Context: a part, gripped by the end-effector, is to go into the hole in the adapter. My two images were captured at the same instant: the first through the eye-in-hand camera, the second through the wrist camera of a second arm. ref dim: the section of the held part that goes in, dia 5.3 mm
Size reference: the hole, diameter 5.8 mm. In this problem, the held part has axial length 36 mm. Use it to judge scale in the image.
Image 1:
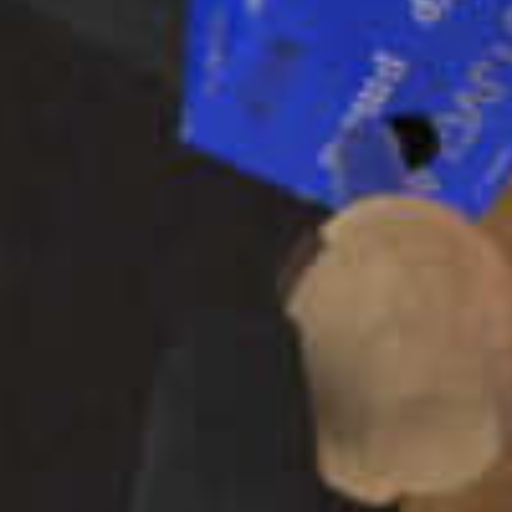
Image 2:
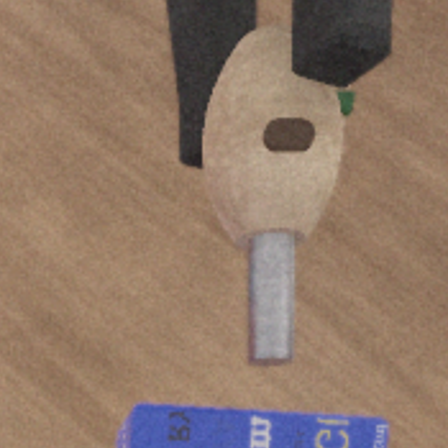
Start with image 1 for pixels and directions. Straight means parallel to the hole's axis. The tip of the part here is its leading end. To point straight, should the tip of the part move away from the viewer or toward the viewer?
toward
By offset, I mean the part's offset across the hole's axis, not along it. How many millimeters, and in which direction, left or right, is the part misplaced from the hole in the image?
3 mm, left
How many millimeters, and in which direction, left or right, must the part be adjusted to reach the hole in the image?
3 mm, right
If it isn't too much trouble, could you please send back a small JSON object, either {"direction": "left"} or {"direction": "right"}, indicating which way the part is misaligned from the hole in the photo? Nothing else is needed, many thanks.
{"direction": "left"}
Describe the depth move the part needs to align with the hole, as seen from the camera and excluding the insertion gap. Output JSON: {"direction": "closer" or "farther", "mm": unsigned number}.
{"direction": "farther", "mm": 4}
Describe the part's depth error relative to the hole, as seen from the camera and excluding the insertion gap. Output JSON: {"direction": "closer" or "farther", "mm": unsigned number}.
{"direction": "closer", "mm": 4}
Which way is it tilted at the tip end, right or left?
left
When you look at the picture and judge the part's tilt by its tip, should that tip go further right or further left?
The tip should go further right.
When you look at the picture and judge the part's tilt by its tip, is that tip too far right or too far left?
The tip is too far left.
